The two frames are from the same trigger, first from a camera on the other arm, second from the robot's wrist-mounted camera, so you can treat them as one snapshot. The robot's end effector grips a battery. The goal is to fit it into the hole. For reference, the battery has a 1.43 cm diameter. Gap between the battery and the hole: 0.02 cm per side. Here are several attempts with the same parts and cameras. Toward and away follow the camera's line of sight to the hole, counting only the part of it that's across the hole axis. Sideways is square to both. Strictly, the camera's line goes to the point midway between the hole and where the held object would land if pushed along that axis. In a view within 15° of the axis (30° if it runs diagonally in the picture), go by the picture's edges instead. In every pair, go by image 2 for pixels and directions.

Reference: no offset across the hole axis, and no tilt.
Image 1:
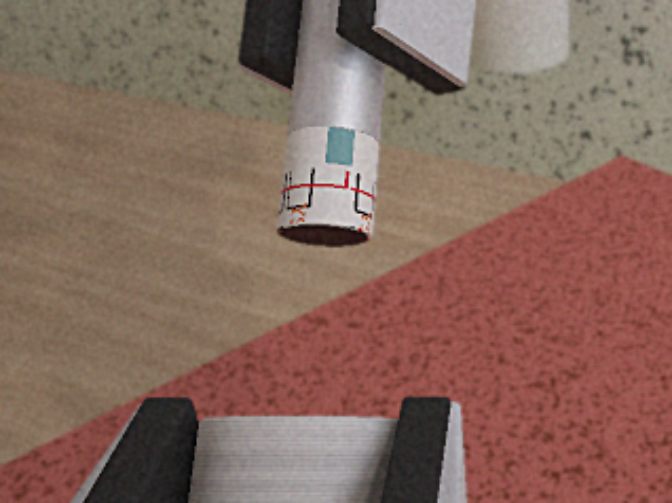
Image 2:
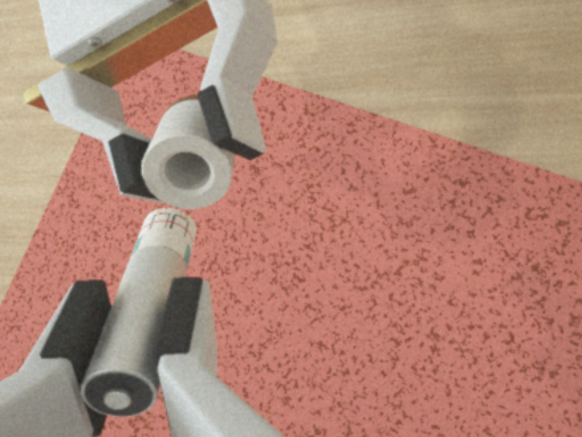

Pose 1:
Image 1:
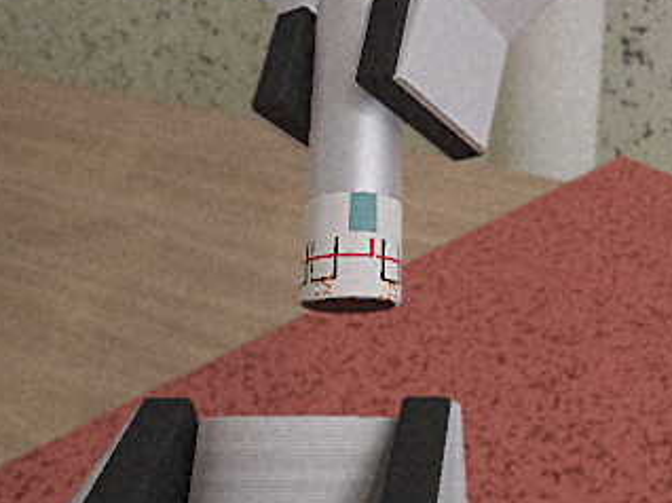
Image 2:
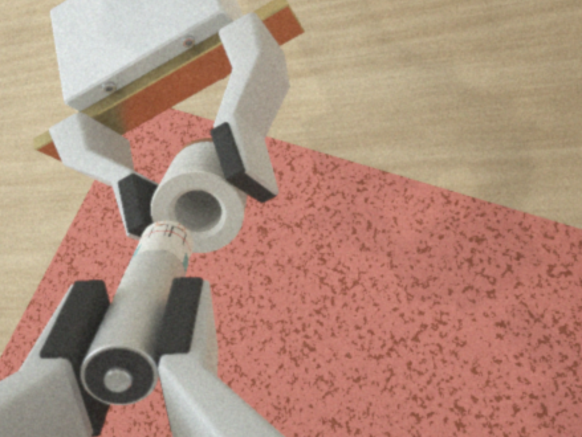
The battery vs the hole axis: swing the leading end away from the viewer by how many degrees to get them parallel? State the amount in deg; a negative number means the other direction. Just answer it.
-2
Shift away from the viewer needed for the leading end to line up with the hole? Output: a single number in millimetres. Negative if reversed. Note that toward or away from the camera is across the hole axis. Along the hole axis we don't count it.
-2.8
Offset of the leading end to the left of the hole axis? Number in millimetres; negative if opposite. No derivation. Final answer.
5.0
